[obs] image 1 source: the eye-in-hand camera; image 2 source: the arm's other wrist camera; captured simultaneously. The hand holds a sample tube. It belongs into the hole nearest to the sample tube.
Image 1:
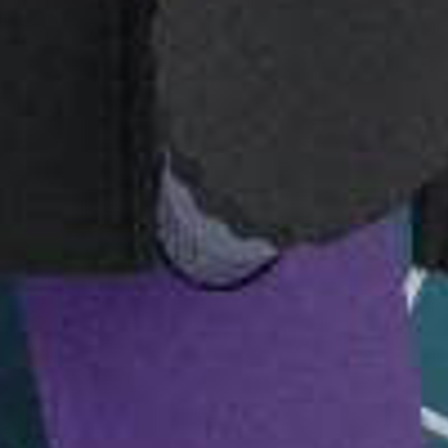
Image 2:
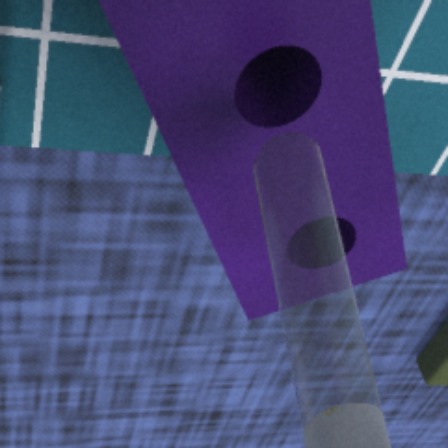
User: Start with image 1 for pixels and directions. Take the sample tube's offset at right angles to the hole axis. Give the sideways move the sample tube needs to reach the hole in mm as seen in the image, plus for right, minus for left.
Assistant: +0.7 mm

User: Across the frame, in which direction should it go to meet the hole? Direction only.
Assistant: right

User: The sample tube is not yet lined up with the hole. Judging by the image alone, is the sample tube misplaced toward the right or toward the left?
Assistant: Toward the left

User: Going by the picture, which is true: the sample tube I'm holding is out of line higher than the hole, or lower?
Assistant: lower
